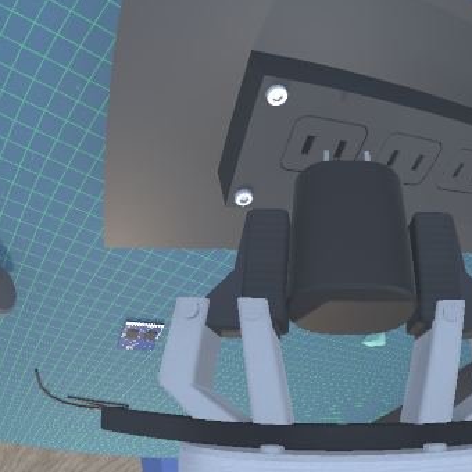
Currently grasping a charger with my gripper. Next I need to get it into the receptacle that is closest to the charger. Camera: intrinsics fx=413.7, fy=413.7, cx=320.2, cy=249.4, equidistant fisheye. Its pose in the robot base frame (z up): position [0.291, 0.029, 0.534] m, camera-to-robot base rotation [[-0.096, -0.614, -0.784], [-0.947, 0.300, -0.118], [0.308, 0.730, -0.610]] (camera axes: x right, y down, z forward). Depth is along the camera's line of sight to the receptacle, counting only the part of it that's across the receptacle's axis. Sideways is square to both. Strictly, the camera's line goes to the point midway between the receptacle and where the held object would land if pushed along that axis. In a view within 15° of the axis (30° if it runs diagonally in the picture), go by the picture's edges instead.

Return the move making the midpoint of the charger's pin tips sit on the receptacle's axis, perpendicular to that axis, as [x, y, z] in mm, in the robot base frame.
[-4.3, 3.3, 0.0]
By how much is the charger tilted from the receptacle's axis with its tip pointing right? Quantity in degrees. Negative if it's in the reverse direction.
20
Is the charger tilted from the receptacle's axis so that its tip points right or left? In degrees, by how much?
Right, 20 degrees
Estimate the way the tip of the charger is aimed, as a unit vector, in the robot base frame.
[0.07, -0.33, -0.94]
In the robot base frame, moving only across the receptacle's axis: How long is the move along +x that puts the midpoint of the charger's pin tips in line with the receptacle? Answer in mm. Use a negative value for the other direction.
-4.3
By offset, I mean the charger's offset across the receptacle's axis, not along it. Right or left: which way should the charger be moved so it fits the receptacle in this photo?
left
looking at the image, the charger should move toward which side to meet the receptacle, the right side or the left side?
the left side
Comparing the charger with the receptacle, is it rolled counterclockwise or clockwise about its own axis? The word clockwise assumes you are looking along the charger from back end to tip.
Counterclockwise
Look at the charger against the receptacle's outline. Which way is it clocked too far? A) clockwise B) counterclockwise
B
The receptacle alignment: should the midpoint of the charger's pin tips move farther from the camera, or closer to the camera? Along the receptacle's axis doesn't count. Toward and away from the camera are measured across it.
Farther
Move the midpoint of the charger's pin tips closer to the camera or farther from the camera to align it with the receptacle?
Farther
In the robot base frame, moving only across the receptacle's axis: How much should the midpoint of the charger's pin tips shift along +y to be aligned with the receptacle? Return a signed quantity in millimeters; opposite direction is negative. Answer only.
3.3
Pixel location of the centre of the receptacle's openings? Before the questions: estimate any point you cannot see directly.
(324, 147)
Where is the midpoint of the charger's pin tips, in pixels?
(346, 157)
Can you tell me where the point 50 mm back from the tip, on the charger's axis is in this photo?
(350, 298)
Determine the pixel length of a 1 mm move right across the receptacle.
2.9
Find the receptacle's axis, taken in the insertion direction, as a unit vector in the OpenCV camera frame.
[-0.31, -0.73, 0.61]
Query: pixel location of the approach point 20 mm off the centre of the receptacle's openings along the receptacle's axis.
(344, 183)
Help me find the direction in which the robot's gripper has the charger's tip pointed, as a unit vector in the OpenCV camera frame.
[0.01, -0.83, 0.55]
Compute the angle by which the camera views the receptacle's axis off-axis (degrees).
40 degrees
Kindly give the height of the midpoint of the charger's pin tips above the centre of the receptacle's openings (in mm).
13.2 mm
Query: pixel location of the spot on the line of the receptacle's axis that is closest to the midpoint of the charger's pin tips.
(337, 170)
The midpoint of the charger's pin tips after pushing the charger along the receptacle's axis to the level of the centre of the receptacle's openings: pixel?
(332, 135)
